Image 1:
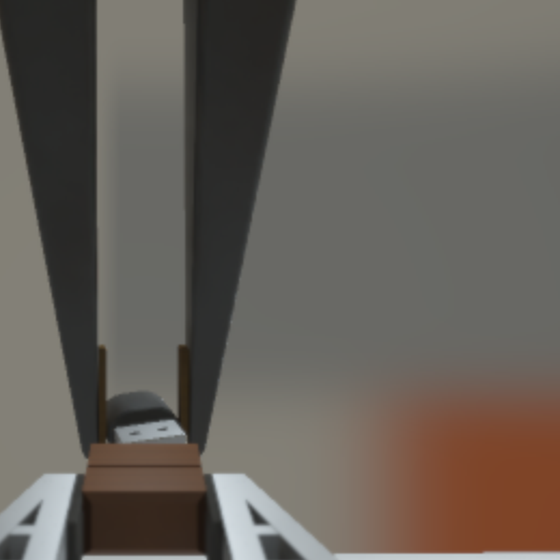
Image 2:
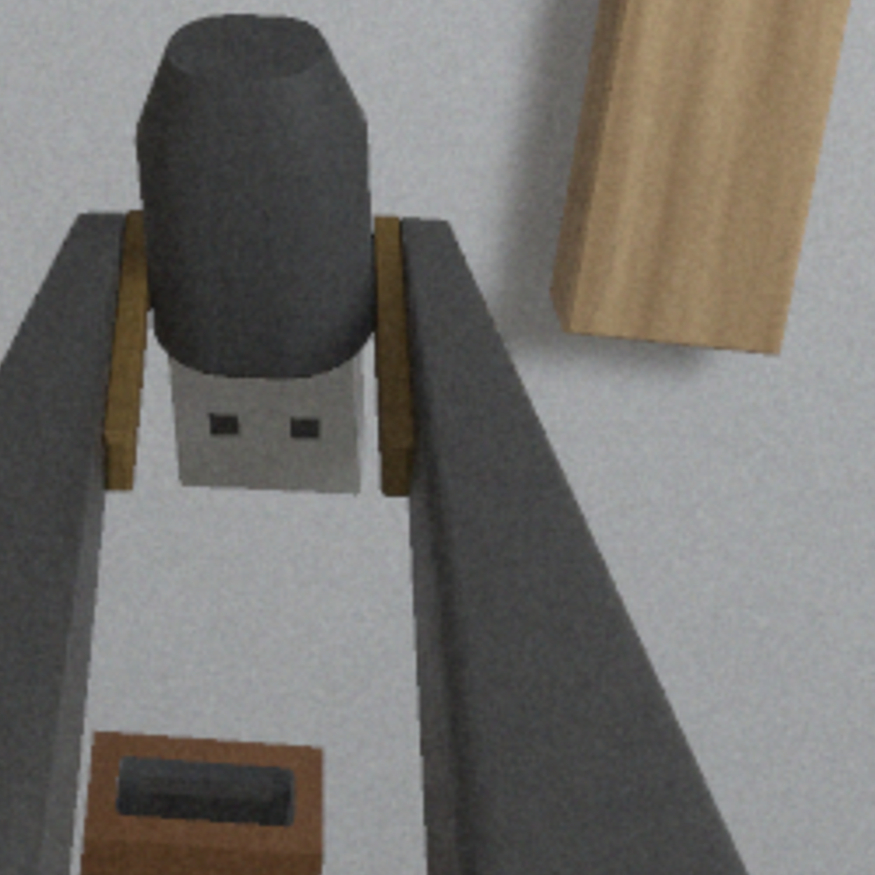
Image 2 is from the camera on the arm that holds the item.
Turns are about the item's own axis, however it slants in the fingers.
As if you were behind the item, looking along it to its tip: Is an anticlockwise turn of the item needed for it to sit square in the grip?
Yes
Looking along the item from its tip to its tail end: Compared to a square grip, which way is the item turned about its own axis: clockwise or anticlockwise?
Anticlockwise
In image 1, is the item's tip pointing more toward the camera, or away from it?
Toward
